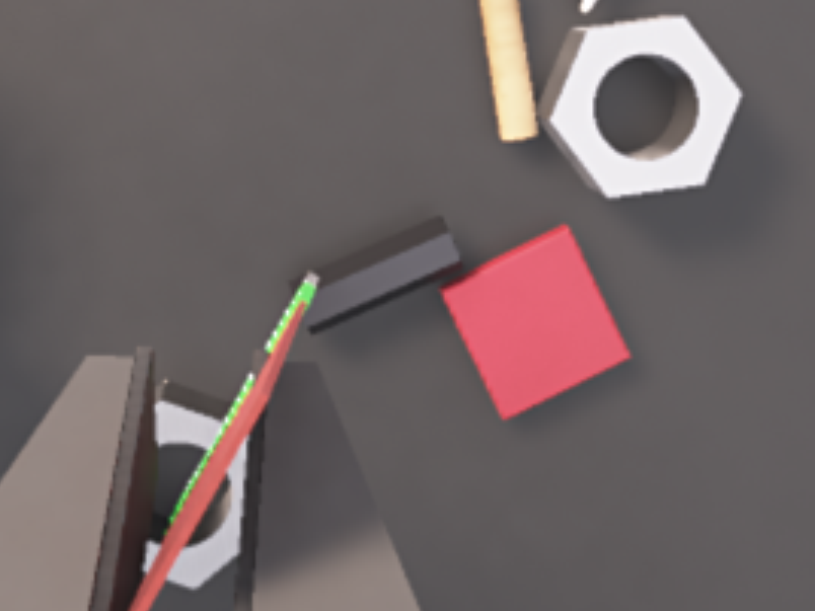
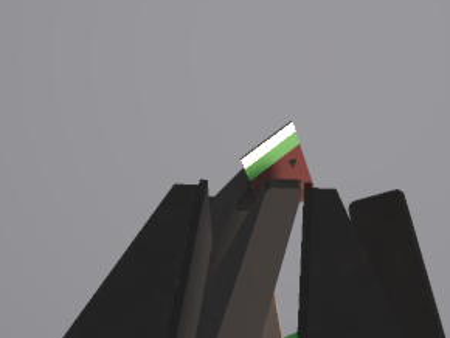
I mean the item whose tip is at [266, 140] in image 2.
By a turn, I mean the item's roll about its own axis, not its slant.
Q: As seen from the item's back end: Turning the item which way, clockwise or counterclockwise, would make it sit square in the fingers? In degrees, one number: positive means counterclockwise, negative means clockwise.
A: 27.7

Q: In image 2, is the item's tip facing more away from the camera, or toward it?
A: Toward

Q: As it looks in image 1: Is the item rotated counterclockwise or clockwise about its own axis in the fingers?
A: Clockwise

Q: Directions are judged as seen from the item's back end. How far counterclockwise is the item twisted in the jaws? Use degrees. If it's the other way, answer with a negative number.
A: -27.7
